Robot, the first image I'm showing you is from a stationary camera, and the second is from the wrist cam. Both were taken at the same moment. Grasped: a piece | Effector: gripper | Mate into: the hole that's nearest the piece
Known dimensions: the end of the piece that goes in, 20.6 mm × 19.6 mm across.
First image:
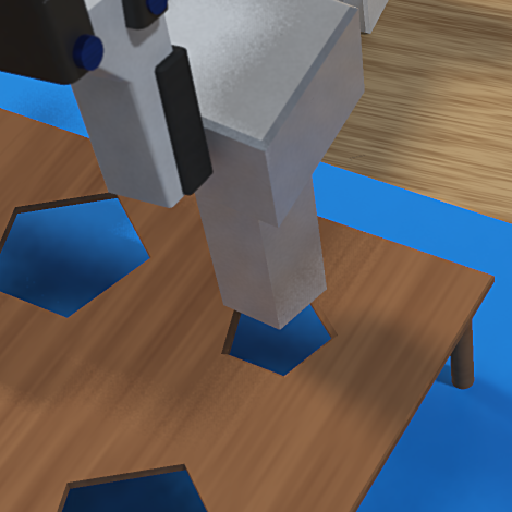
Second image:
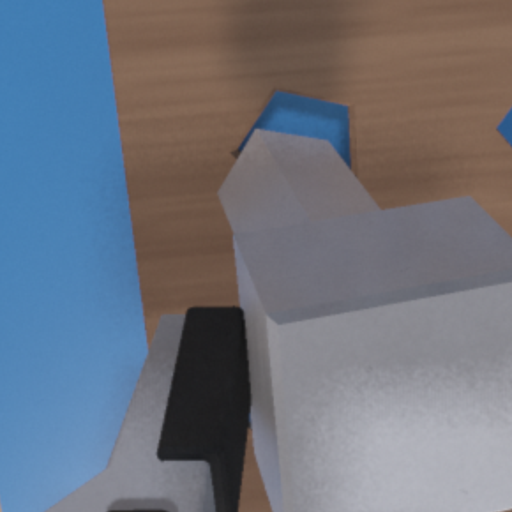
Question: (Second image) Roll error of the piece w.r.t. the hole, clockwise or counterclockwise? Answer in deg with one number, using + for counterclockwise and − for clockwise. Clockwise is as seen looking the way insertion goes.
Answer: 0

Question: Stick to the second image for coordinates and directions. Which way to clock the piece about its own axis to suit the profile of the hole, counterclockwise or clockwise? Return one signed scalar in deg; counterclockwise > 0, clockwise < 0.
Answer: 0
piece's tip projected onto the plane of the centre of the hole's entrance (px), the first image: (278, 311)
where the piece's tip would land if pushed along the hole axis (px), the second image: (276, 159)
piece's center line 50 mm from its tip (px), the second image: (356, 315)
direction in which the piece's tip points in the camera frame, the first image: [0.04, 0.49, 0.87]
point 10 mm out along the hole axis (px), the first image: (271, 297)
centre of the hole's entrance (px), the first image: (277, 329)

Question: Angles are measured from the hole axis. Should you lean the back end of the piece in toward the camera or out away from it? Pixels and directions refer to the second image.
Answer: away

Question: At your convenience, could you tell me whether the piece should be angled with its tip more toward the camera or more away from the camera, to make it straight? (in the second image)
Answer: Toward
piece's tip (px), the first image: (273, 283)

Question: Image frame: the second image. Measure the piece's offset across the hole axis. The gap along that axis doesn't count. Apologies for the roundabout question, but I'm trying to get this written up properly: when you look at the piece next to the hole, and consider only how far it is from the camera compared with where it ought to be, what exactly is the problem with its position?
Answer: It's too far from the camera

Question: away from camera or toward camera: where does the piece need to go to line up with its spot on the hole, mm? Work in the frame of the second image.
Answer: toward camera, 1.9 mm
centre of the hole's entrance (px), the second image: (300, 146)

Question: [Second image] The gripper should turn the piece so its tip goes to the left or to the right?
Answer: So the tip goes to the right.

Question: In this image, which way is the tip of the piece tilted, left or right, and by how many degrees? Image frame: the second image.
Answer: Left, 9 degrees
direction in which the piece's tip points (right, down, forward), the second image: [-0.26, -0.25, 0.93]
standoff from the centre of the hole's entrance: 8.6 mm
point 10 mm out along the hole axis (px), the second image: (304, 172)
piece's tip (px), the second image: (279, 182)

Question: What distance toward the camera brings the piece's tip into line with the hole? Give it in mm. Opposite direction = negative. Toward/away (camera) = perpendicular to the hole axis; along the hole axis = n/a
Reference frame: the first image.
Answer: 4.7

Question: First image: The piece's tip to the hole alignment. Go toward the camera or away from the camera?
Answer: toward
